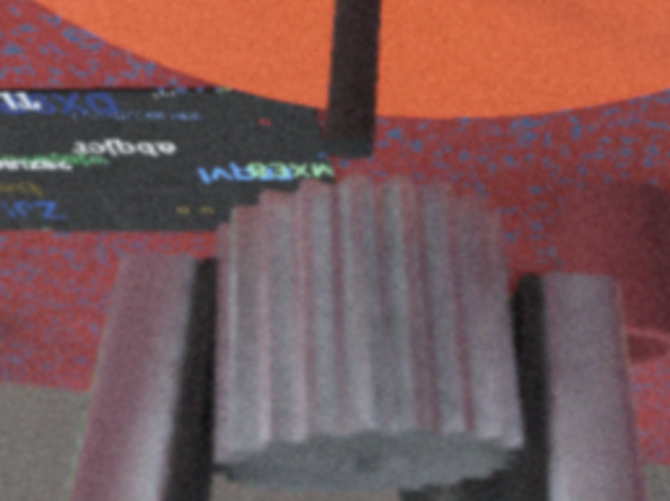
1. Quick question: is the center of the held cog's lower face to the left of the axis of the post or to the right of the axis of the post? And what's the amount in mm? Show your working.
Leading end at (359, 236), post at (349, 148)
Gap along the axis ≈ 11.5 mm
Pushed straight on, it lands at (365, 129)
Its miss has a component of 15.2 px right
Scale that way ≈ 9.97 px/mm
Offset = 15.2 / 9.97 = 1.5 mm
So: 1.5 mm right

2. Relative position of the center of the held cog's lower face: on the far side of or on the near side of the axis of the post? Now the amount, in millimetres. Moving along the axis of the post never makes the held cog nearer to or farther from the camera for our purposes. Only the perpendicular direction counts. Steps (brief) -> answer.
Leading end at (359, 236), post at (349, 148)
Gap along the axis ≈ 11.5 mm
Pushed straight on, it lands at (365, 129)
Its miss has a component of 19.3 px to the near side
Scale that way ≈ 4.72 px/mm
Offset = 19.3 / 4.72 = 4.1 mm
So: 4.1 mm to the near side

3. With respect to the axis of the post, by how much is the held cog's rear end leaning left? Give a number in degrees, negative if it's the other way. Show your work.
Leading end at (359, 236)
20 mm back along its center line: (369, 451)
If it were straight, that would be at (348, 451)
The difference has a component of 21.7 px right
At about 11.67 px/mm, that's 21.7 / 11.67 = 1.9 mm
Its rear end leans asin(1.9 / 20) = 5° that way, so its leading end points left
So: -5
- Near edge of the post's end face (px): (349, 135)
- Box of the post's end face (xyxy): [323, 135, 375, 159]
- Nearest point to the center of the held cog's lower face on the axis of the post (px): (342, 252)
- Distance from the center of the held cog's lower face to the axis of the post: 4.4 mm
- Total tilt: 5°
